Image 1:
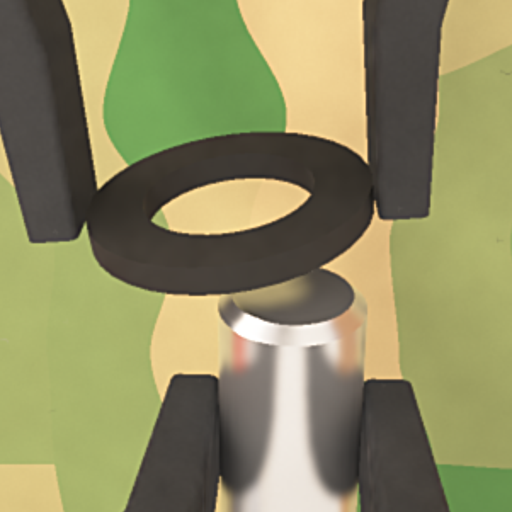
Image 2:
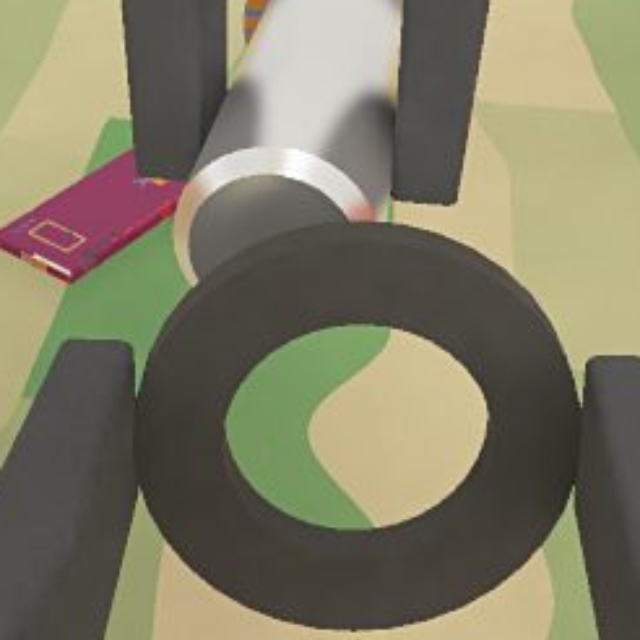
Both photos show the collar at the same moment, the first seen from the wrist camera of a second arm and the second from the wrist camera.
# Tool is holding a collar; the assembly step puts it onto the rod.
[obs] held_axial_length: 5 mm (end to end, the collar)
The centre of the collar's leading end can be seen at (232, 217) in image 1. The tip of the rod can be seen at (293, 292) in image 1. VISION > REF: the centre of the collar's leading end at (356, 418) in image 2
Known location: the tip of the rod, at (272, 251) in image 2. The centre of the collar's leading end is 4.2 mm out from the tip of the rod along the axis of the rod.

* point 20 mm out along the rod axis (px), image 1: (295, 163)
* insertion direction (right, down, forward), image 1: [-0.01, 0.92, 0.38]
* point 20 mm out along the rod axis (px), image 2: (238, 366)
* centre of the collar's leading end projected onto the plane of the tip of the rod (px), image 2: (360, 393)
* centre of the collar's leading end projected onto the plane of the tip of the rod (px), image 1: (233, 241)
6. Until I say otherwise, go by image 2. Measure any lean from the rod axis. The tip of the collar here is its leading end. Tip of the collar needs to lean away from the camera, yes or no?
No
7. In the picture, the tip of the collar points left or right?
left
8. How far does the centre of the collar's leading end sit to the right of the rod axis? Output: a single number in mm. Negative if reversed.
12
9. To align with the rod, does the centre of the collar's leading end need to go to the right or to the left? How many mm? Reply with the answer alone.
12 mm left
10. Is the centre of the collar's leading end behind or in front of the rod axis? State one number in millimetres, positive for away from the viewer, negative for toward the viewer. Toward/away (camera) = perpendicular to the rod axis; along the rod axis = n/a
14
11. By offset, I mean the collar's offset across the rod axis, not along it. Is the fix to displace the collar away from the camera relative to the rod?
No
